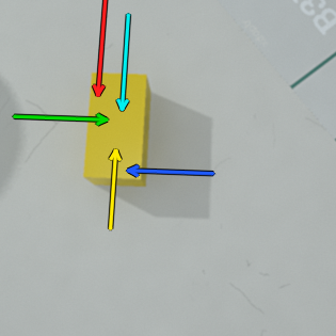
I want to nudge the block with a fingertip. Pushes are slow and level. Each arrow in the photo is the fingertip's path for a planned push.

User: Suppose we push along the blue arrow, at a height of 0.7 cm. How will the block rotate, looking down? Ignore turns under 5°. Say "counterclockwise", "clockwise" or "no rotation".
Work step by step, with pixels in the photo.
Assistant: The push goes from (212, 173) to (128, 170).
In the photo, it goes mostly left.
The center of mass is at (119, 131).
The push's line passes below the center of mass.
Pushing left, below the center of mass, turns it clockwise.
Answer: clockwise
